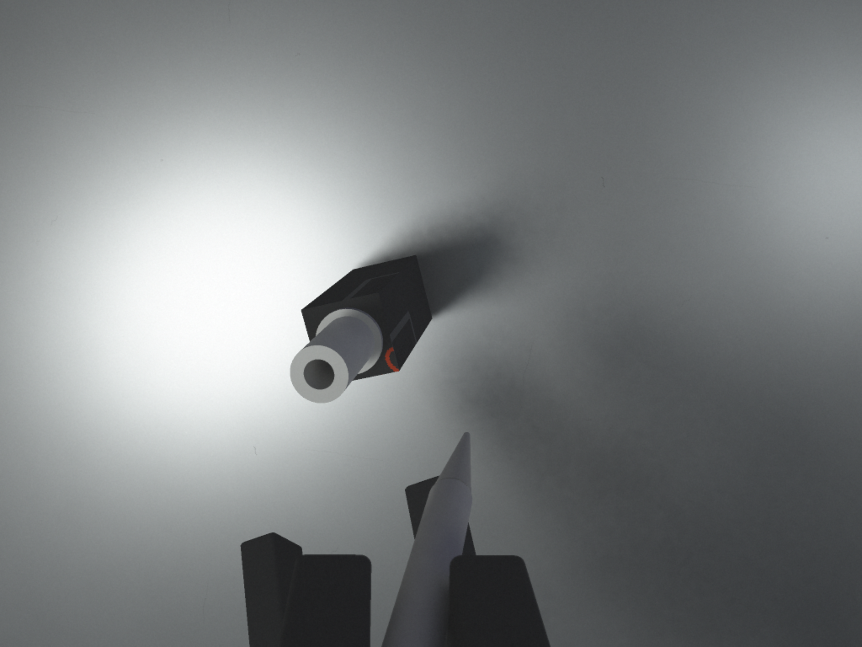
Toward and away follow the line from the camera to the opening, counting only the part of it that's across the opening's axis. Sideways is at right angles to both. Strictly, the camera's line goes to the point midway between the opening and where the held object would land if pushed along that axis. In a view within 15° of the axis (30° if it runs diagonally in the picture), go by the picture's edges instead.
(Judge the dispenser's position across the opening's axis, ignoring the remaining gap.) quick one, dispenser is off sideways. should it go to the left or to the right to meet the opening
to the left
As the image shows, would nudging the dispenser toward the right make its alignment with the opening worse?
Yes
